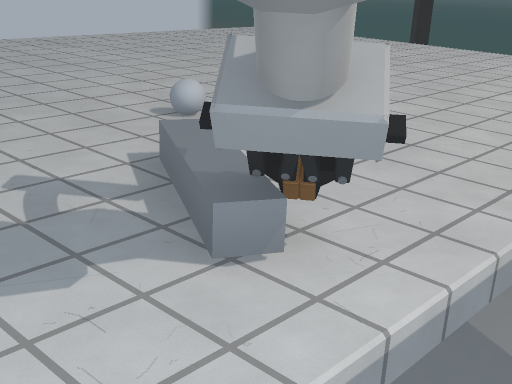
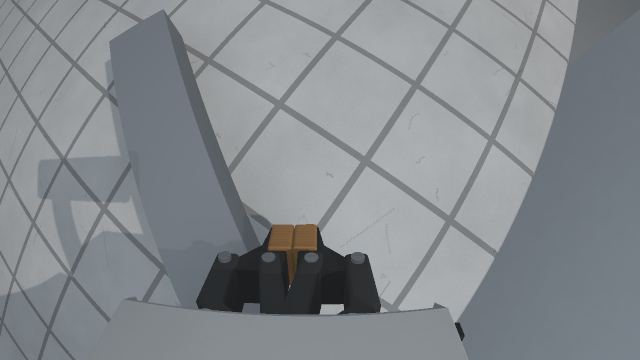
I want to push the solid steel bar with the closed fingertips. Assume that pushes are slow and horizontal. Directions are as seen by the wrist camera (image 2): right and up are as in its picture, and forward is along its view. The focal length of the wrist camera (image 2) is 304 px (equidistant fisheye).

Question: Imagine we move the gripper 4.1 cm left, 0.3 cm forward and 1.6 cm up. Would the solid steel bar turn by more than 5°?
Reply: Yes.

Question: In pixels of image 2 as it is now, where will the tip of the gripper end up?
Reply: (200, 203)

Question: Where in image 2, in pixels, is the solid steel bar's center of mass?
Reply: (179, 163)

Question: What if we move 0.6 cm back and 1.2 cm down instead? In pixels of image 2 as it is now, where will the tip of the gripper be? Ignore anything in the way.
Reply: (295, 277)

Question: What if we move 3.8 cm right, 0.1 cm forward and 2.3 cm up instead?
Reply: (389, 187)

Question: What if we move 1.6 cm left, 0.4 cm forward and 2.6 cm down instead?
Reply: (261, 297)

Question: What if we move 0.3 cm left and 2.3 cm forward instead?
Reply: (293, 233)
